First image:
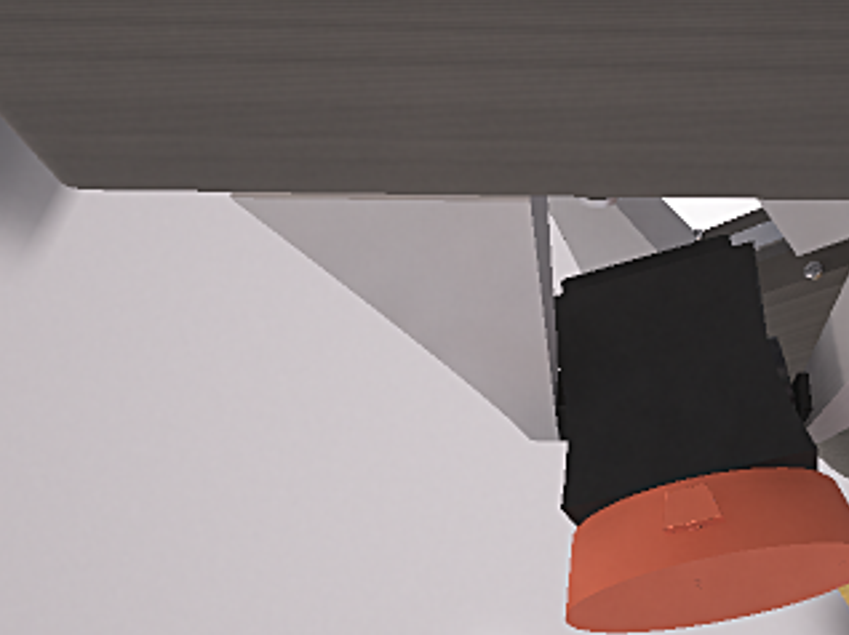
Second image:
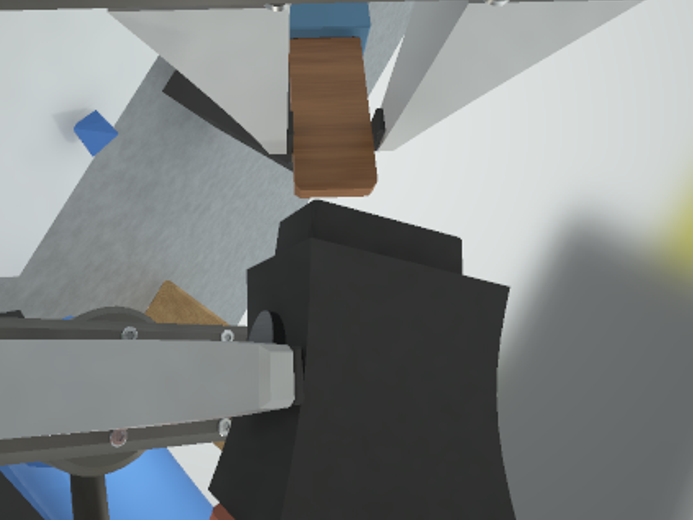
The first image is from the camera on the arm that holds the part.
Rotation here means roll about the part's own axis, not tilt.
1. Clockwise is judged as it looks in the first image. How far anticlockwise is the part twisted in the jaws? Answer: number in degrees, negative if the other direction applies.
16
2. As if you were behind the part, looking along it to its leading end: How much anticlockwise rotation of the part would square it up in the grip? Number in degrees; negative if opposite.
-16
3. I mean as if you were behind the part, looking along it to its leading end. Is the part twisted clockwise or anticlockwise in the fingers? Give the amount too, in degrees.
anticlockwise, 16°
